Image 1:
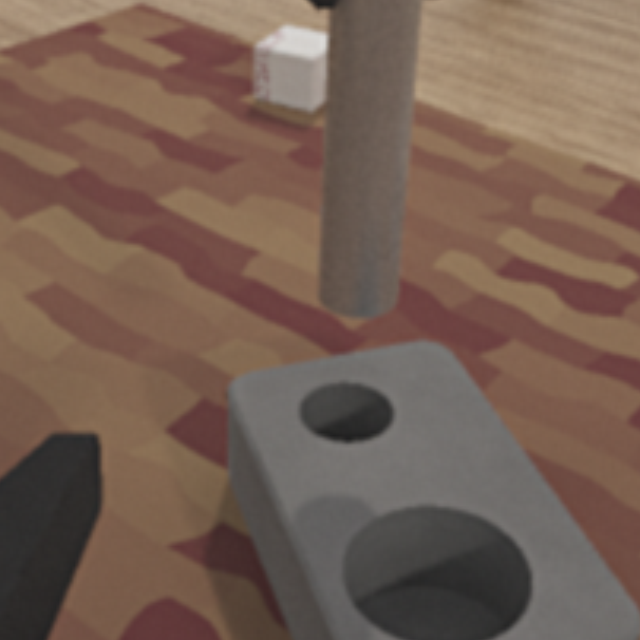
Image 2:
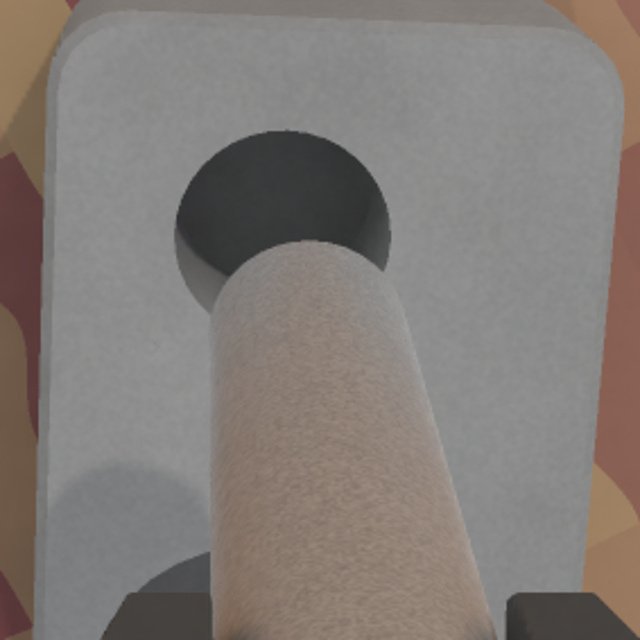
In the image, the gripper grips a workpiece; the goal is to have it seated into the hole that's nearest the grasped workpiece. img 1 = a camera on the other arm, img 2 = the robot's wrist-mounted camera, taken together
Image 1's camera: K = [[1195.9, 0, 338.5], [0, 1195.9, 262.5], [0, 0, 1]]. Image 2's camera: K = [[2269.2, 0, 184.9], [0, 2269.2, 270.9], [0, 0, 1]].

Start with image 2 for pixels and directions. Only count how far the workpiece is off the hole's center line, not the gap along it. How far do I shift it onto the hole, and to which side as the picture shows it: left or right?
0.8 mm to the left
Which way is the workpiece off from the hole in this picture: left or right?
right
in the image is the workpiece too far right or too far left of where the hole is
too far right
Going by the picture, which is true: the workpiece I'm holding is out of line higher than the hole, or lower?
lower
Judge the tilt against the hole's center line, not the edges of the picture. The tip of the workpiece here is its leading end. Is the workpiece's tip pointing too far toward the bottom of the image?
No
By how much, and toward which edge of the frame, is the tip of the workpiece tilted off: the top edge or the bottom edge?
2° toward the top edge
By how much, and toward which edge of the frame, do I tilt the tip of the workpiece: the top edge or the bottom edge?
2° toward the bottom edge
